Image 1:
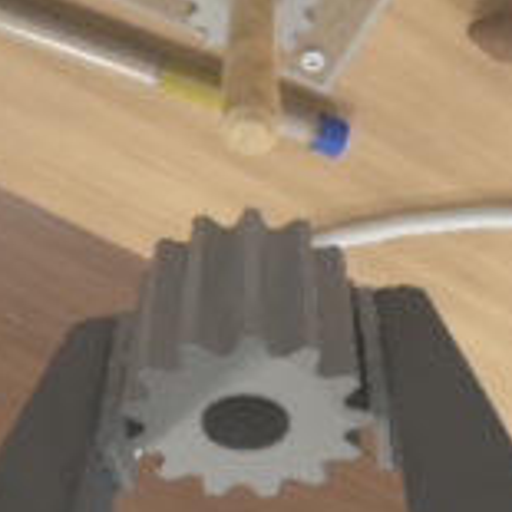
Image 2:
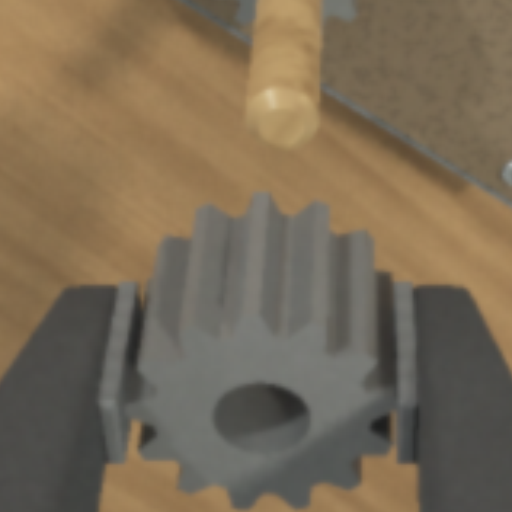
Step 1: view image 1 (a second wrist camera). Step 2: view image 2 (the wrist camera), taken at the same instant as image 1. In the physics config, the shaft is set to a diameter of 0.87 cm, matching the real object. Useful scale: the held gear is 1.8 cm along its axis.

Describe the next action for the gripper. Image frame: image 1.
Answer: It's lined up and straight, so push it straight on.
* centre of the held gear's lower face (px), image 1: [247, 290]
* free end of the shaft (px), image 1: [249, 136]
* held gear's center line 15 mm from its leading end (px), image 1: [245, 397]
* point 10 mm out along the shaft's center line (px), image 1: [249, 179]
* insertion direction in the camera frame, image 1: [0.01, -0.57, 0.82]
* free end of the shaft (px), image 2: [281, 127]
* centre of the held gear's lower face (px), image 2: [270, 293]
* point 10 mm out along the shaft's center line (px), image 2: [278, 175]
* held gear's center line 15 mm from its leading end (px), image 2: [263, 395]
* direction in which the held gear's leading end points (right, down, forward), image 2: [0.00, -0.63, 0.77]
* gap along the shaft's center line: 30.8 mm
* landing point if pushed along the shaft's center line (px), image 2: [281, 127]
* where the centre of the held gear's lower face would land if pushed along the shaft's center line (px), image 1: [249, 136]
